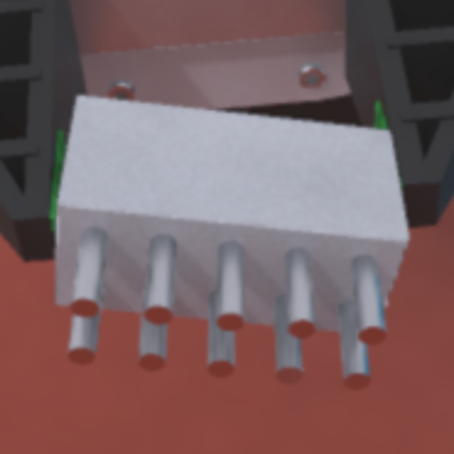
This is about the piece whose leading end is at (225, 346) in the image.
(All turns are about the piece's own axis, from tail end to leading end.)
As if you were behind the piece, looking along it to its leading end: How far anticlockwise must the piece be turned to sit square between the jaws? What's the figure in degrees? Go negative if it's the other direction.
-11.7

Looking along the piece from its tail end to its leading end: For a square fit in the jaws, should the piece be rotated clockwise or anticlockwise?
Clockwise

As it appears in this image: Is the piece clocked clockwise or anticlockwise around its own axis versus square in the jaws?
Clockwise

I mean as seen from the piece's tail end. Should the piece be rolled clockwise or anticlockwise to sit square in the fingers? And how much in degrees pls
11.7° clockwise
